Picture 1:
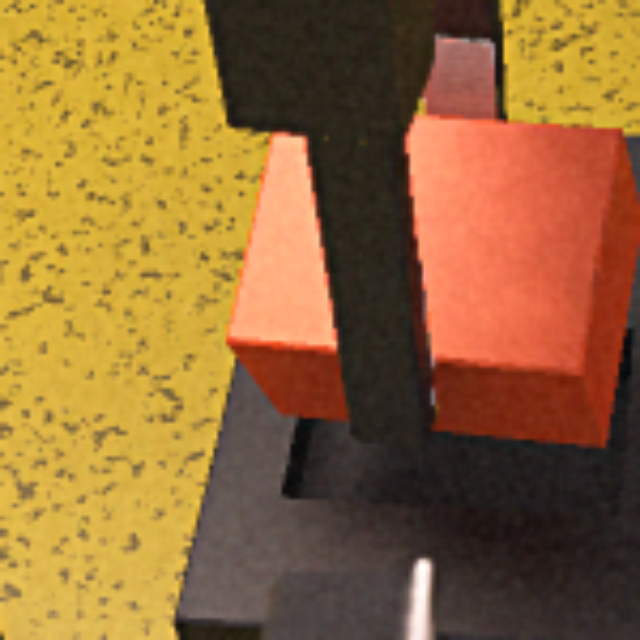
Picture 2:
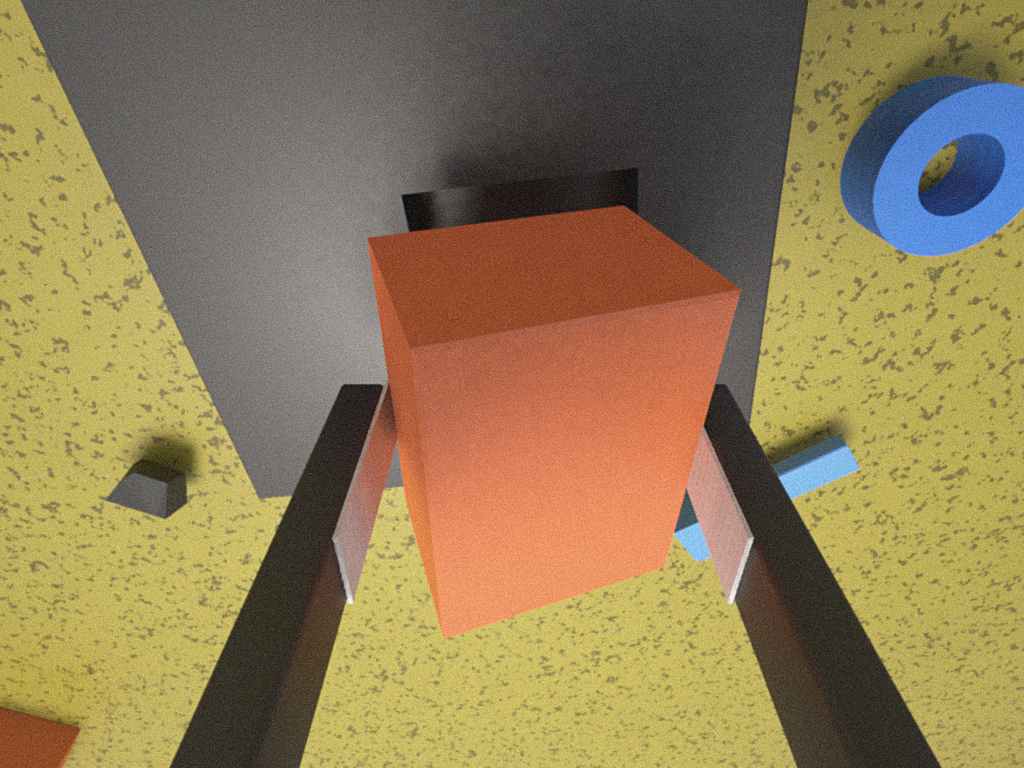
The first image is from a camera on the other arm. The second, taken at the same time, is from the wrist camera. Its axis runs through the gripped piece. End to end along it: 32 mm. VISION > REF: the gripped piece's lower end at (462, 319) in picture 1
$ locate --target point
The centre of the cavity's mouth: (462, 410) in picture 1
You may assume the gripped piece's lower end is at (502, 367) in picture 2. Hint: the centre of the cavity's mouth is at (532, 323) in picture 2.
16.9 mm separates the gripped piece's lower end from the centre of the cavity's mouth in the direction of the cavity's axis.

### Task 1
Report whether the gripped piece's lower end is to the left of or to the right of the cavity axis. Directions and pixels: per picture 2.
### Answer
left

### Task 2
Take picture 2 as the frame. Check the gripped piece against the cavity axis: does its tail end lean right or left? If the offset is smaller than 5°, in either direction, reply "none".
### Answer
right

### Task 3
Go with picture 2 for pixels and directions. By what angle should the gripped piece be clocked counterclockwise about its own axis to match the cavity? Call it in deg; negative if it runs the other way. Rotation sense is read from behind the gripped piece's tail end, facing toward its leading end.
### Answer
6

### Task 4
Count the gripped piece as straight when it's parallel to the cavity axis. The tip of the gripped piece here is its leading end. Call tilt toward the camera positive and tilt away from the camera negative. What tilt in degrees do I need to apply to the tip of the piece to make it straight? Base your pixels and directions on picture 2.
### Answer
-5°

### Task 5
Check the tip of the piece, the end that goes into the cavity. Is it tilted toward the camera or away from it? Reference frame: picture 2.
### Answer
Toward the camera
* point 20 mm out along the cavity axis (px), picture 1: (456, 332)
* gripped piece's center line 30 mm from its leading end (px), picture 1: (425, 239)
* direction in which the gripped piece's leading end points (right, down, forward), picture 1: [0.16, 0.30, 0.94]
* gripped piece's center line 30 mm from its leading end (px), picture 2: (568, 480)
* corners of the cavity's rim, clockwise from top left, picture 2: (400, 194), (638, 167), (636, 425), (453, 441)
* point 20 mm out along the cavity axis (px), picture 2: (536, 374)
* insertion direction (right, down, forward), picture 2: [0.00, -0.54, 0.84]
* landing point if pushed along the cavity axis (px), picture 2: (503, 325)
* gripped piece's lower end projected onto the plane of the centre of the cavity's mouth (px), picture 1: (467, 384)

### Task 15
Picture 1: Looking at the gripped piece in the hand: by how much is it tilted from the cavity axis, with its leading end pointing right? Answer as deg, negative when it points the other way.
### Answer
9

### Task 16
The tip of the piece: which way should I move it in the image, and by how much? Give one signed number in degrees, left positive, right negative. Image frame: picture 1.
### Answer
9°
